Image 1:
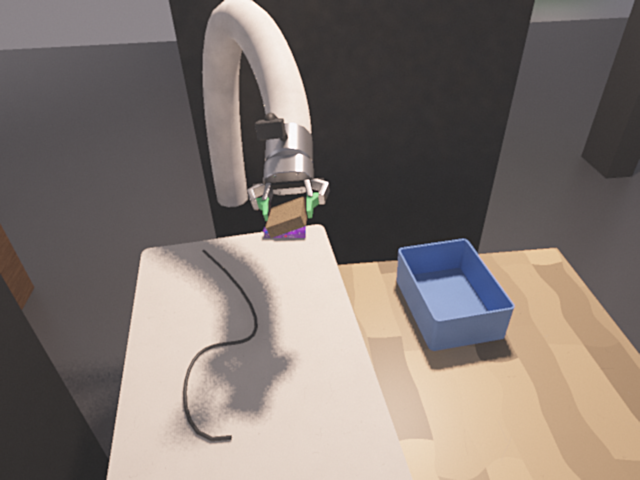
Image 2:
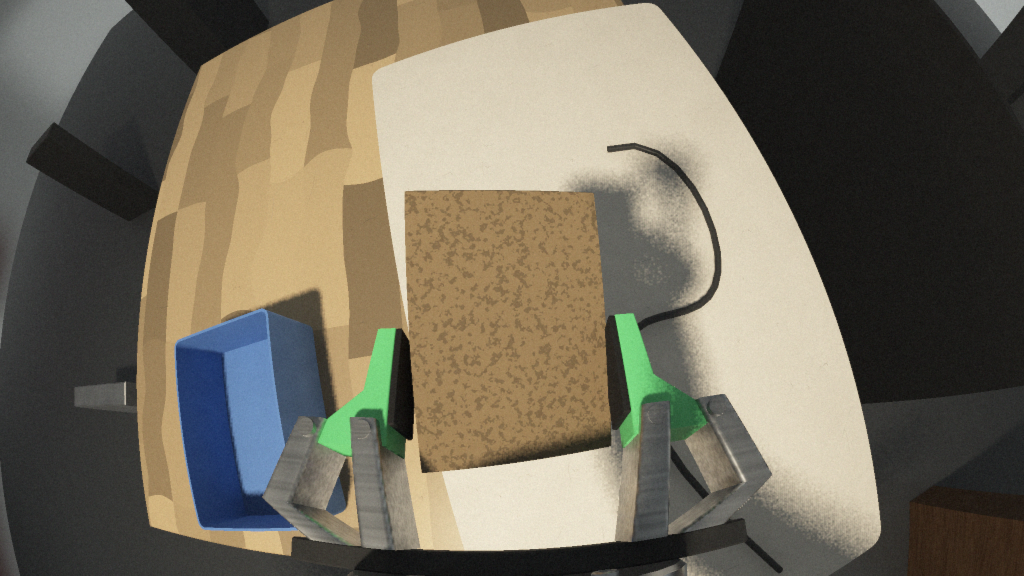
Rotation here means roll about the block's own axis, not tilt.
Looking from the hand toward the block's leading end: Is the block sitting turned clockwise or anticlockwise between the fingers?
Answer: Clockwise

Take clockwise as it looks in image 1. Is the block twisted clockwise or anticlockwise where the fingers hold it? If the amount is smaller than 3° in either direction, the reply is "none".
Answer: Anticlockwise

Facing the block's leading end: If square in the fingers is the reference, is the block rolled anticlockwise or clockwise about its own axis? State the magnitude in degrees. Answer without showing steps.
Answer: Anticlockwise, 15°
